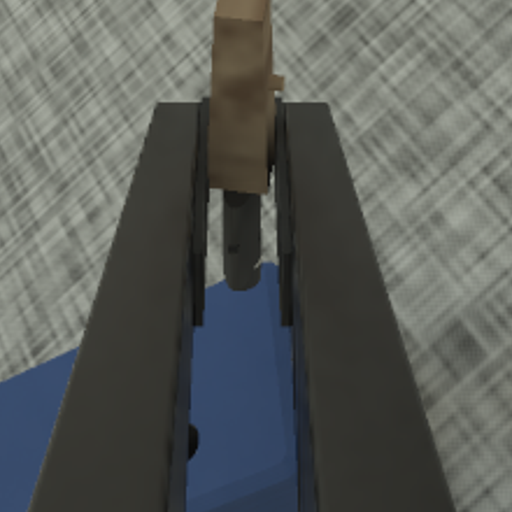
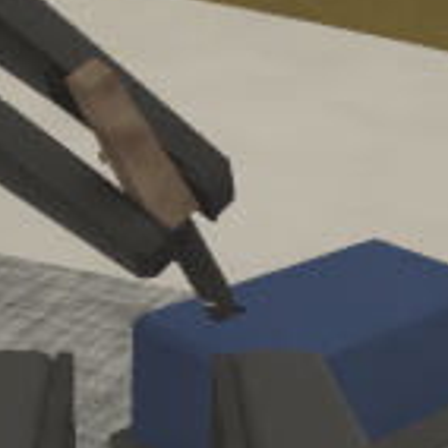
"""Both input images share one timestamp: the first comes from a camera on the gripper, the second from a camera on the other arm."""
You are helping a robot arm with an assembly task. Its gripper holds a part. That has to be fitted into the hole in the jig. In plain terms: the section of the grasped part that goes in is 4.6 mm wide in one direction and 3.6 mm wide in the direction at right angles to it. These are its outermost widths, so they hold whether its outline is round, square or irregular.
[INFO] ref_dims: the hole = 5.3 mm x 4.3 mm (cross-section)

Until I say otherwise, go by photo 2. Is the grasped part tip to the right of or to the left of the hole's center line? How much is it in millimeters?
Left, 1.2 mm
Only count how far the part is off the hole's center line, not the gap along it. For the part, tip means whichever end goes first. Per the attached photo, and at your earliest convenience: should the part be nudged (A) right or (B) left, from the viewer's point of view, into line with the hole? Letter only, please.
A
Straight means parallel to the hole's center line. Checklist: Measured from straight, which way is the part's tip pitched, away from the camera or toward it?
The tip is pitched 25° away from the camera.
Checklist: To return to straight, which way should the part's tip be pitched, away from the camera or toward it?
The tip should be pitched 25° toward the camera.
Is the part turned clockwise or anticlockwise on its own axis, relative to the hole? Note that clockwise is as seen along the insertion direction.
Clockwise
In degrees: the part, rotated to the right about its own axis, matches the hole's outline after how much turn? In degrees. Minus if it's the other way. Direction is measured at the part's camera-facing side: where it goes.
14
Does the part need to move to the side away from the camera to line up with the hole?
Yes
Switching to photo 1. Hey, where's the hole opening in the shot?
[180, 444]
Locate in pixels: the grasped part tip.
[242, 275]
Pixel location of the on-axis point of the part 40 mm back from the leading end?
[242, 53]
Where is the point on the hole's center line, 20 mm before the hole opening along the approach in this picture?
[78, 380]
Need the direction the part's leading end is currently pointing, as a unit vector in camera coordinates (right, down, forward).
[0.00, 0.70, 0.71]
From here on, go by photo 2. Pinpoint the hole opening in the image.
[231, 307]
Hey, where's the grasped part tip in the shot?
[223, 310]
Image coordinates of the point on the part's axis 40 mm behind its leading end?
[114, 118]
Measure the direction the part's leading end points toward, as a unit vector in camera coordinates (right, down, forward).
[0.41, 0.64, 0.66]
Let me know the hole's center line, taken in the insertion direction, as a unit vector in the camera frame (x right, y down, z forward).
[-0.02, 0.92, 0.39]
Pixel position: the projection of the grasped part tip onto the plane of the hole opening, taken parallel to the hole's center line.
[221, 358]
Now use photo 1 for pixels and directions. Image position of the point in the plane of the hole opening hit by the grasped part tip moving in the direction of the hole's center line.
[277, 303]
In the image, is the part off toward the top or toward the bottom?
Top
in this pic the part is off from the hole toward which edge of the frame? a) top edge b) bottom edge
a
